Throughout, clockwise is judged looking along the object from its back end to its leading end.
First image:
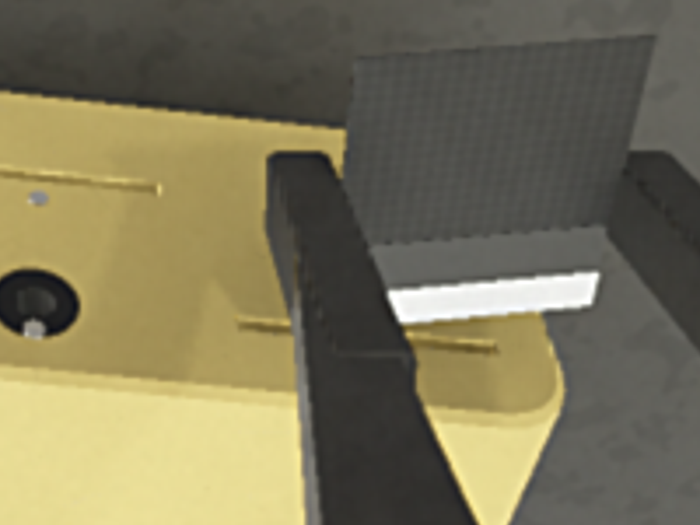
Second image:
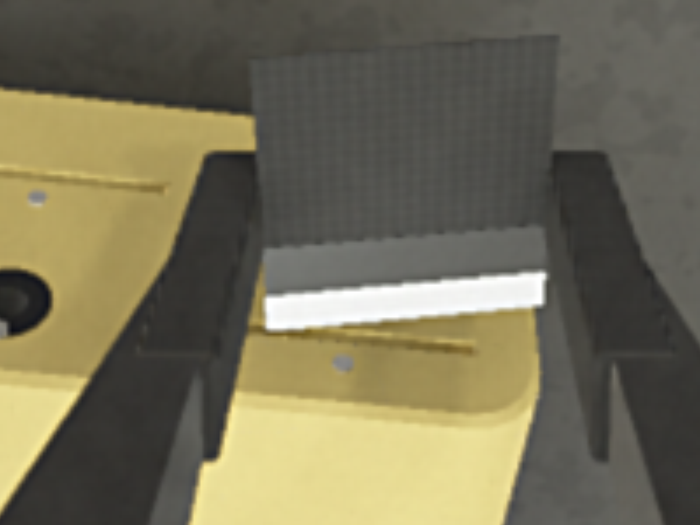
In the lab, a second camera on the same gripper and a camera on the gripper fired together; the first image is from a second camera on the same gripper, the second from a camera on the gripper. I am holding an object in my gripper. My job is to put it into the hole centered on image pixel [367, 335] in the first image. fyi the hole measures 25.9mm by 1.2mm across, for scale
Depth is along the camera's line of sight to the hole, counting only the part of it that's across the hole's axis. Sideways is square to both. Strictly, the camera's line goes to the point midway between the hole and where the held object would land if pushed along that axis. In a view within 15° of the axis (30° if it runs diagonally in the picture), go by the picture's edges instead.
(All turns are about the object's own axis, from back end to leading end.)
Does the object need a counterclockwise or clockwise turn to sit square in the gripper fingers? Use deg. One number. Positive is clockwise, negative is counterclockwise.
7
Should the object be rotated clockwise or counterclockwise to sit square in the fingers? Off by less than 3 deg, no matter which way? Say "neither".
Clockwise
